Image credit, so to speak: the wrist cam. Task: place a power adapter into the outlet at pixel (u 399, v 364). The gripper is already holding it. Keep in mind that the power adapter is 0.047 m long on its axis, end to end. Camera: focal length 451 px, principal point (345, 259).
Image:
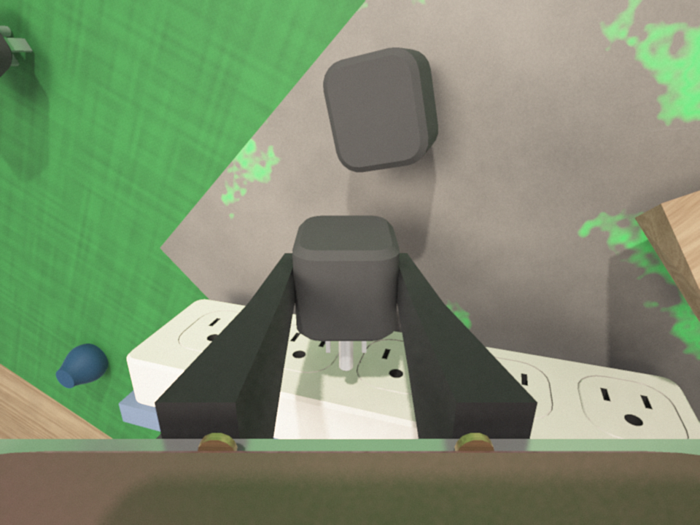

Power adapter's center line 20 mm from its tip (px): (346, 306)
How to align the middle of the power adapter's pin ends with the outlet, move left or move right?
Right
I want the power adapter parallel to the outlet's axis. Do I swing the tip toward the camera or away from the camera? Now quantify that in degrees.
0°
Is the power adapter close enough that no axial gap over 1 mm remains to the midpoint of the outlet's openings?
No
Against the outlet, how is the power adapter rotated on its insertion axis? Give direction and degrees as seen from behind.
Anticlockwise 18°
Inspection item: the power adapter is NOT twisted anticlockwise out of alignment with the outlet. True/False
False
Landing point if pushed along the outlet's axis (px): (346, 387)
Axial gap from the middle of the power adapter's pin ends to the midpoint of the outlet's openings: 13 mm
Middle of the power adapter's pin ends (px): (346, 356)
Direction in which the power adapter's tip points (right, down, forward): [0.00, 0.92, 0.40]
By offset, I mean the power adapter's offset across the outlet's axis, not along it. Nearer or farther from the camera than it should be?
nearer
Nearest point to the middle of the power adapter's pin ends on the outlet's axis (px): (400, 335)
